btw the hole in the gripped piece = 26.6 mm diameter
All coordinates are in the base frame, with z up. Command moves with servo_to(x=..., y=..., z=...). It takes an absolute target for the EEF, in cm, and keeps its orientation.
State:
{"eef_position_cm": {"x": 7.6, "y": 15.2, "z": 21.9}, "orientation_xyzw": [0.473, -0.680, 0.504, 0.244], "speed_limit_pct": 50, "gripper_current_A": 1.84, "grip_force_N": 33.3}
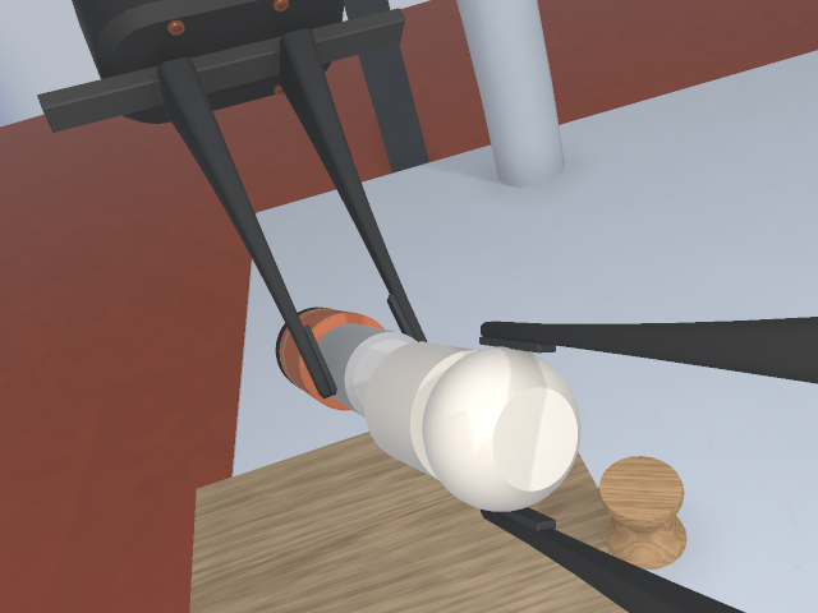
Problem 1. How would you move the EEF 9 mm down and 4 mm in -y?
servo_to(x=7.6, y=14.8, z=21.0)

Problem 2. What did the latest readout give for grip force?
33.3 N
